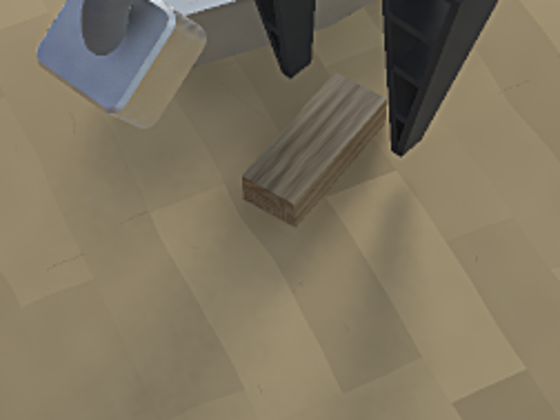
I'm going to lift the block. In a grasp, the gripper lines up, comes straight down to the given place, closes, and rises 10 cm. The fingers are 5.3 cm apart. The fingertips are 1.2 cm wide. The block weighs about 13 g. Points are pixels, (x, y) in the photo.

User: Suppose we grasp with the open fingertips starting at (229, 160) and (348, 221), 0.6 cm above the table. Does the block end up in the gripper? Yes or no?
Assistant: Yes
